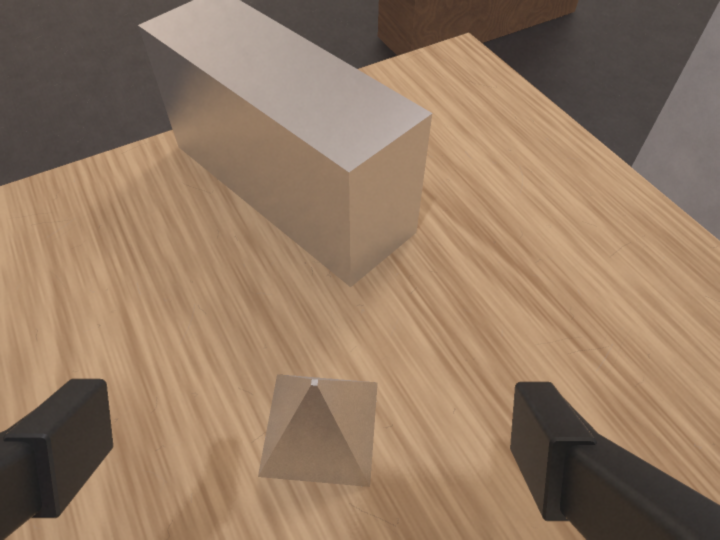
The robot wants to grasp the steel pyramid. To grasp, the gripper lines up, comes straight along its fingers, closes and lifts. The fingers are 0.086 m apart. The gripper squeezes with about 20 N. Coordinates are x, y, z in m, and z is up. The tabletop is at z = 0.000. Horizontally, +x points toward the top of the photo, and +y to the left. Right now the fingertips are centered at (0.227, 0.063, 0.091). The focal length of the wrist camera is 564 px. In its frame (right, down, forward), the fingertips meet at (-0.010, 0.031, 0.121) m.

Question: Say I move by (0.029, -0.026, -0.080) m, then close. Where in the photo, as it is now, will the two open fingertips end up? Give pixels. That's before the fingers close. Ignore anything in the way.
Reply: (281, 421) and (520, 423)

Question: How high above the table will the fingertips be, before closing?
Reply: 0.011 m

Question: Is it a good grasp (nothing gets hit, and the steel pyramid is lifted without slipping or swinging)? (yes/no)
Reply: no
